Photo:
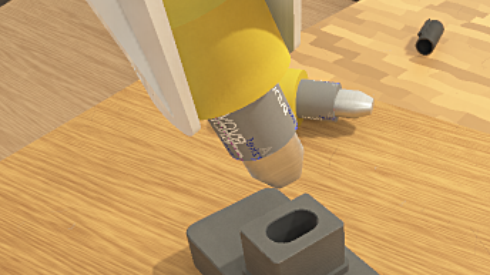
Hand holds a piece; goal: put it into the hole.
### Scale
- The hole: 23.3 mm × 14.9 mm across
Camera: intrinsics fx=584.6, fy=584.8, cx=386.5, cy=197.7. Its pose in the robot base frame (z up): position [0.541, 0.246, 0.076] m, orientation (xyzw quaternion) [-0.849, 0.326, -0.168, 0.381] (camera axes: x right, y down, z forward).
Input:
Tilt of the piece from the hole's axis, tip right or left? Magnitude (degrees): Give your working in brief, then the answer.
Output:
Tip at [286, 178]
50 mm back along its center line: [228, 76]
If it were straight, that would be at [275, 62]
The difference has a component of 47.9 px left
At about 3.07 px/mm, that's 47.9 / 3.07 = 15.6 mm
Its tail end leans asin(15.6 / 50) = 18° that way, so its tip points right
Answer: right, 18 degrees
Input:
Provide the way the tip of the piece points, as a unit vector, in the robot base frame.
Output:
[0.29, -0.12, -0.95]
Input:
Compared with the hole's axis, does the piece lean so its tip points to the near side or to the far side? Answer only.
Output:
far side
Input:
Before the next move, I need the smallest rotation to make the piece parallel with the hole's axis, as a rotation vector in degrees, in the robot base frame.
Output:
[7, 17, 0]
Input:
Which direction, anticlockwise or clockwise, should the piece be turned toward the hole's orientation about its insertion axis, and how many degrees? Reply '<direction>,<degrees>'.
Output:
anticlockwise,18
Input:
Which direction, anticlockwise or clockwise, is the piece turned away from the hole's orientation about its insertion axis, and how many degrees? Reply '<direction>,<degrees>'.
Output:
clockwise,18
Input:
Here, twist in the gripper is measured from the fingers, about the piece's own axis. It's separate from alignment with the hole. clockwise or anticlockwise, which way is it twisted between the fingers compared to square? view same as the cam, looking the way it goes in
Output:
clockwise
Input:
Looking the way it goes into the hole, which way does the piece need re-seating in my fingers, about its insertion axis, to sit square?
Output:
Counterclockwise
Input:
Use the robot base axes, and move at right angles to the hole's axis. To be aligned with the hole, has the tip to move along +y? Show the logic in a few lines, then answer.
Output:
Move right ≈ 0.3 mm, along [0.84, -0.54, 0.00]
Move to the far side ≈ 3.3 mm, along [0.54, 0.84, 0.00]
y: 0.3 × -0.54 + 3.3 × 0.84 = 2.6 mm
Answer: yes
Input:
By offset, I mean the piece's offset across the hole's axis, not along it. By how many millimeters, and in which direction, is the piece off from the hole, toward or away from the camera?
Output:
3.3 mm toward the camera
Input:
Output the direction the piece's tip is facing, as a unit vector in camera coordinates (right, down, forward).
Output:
[0.26, 0.65, 0.71]
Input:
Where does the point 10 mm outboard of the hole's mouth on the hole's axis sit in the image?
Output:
[290, 208]
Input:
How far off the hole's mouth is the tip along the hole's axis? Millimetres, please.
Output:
28.6 mm
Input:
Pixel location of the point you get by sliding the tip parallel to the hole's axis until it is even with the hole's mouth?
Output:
[291, 231]
